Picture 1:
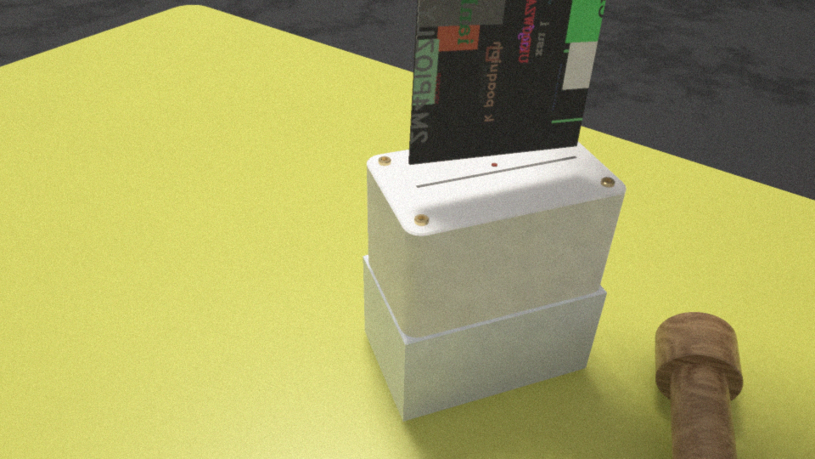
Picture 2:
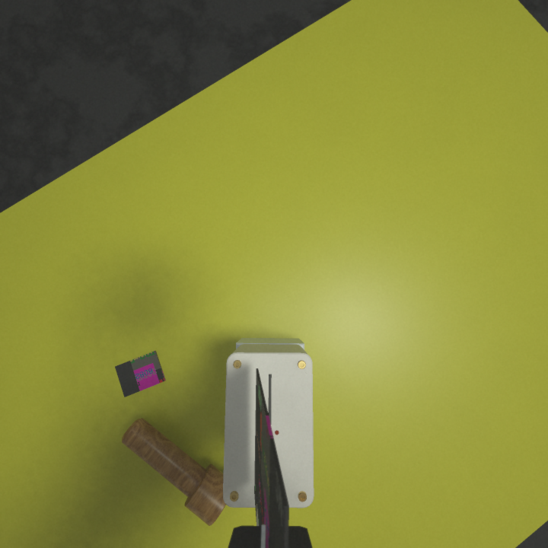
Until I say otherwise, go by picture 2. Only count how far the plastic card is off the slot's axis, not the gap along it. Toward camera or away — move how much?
5 mm away from the camera.
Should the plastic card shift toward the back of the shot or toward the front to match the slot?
Toward the back
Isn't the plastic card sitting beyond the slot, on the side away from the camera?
No
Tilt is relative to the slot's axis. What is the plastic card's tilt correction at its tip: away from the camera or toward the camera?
The tip needs 4° away from the camera.
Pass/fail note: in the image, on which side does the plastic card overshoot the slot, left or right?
Left
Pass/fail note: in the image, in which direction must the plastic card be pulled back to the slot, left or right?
Right
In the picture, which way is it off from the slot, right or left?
left
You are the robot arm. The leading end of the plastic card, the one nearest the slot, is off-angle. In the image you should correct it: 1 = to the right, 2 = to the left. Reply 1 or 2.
1
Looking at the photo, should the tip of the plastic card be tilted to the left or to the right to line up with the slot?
To the right.
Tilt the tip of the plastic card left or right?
Right
